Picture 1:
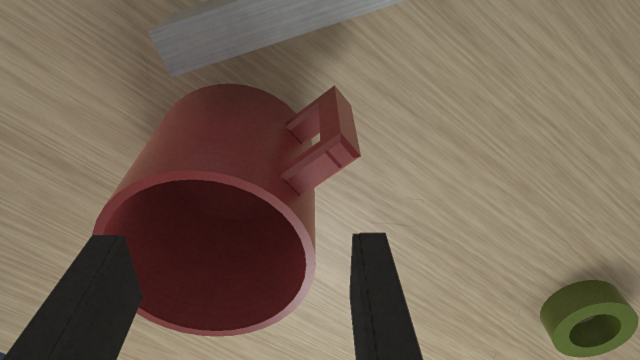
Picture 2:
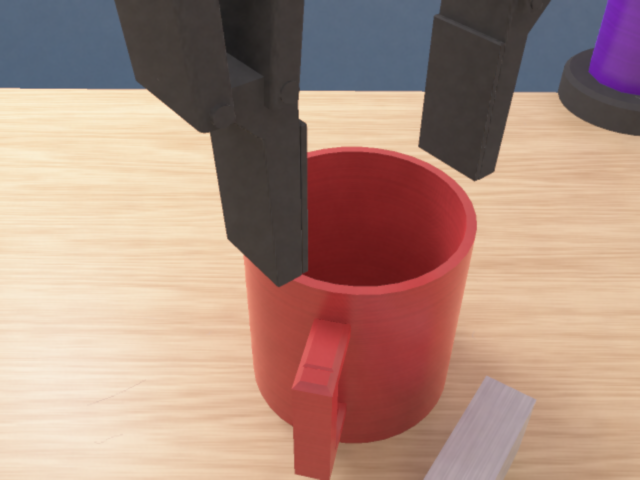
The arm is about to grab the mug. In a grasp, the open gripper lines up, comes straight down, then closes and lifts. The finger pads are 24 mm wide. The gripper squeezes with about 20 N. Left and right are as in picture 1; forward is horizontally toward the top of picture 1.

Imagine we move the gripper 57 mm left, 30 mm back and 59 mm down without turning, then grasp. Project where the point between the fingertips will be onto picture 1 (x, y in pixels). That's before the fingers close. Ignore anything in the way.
(135, 224)

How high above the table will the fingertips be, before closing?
50 mm

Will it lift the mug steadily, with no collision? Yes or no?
Yes
